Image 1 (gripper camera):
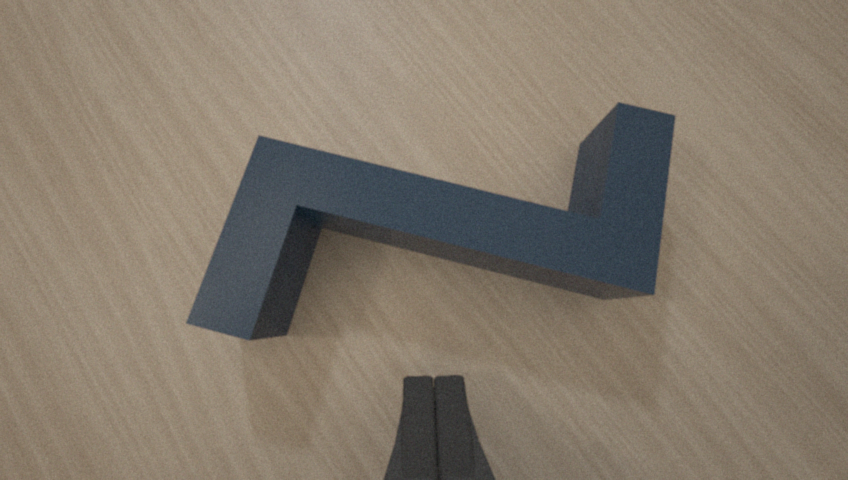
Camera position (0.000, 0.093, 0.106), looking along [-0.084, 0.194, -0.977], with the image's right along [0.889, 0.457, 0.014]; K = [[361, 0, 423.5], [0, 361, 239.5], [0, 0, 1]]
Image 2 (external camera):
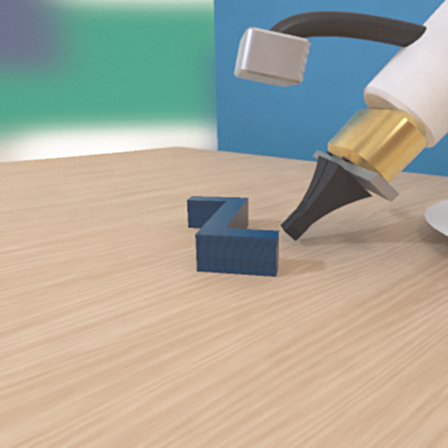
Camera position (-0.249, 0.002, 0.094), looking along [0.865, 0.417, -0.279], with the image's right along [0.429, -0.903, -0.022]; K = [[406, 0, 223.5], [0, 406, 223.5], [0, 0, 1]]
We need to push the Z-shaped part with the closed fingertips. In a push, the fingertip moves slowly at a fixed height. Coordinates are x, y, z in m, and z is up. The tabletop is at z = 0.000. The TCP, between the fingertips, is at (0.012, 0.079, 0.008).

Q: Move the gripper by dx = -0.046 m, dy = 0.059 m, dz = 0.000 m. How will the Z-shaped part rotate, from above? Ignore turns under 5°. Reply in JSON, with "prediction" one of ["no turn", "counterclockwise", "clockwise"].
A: {"prediction": "clockwise"}

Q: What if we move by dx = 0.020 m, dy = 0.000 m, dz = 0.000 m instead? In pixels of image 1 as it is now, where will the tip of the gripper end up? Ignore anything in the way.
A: (504, 428)

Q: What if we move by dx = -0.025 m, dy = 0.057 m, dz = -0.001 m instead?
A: (445, 162)

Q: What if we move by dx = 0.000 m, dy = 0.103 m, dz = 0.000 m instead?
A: (584, 72)
